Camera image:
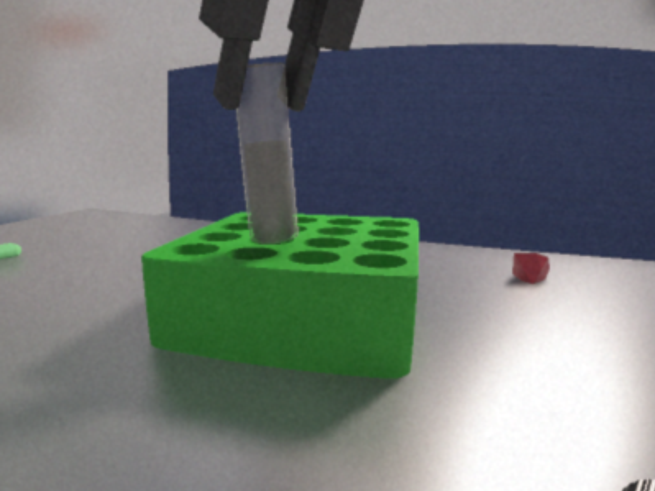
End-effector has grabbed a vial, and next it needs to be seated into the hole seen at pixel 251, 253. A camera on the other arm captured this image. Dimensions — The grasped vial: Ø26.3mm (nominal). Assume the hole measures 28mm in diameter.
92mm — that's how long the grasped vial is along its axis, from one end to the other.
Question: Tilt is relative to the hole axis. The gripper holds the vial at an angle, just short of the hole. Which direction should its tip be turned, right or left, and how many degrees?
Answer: Left, 5 degrees

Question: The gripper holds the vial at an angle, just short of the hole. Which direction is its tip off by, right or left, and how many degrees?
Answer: Right, 5 degrees

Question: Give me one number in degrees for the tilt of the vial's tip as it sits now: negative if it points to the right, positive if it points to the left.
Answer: -5°

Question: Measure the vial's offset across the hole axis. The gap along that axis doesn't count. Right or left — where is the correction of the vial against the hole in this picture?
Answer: Left

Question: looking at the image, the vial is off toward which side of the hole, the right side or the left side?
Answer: the right side

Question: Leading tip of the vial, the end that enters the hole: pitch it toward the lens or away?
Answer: Toward the lens

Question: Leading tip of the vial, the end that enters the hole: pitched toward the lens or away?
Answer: Away
